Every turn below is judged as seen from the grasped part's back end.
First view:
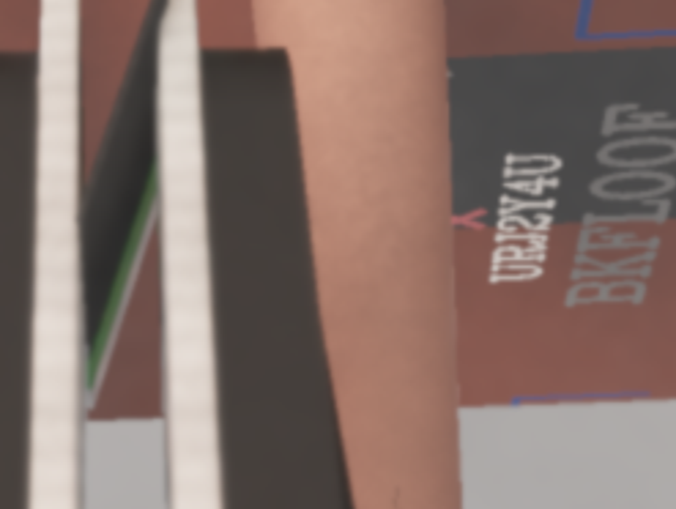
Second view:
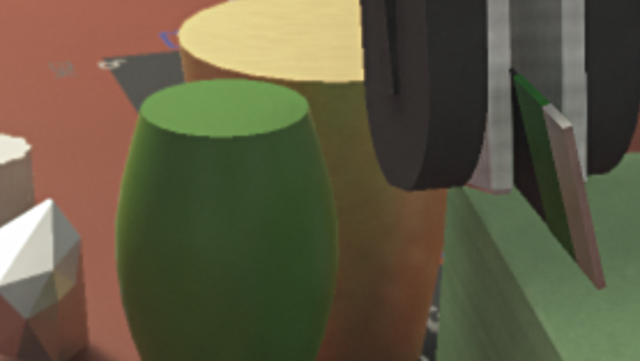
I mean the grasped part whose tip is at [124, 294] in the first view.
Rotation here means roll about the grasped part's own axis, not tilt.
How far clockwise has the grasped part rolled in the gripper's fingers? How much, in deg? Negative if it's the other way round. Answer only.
18
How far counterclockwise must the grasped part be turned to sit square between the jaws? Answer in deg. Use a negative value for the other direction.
18
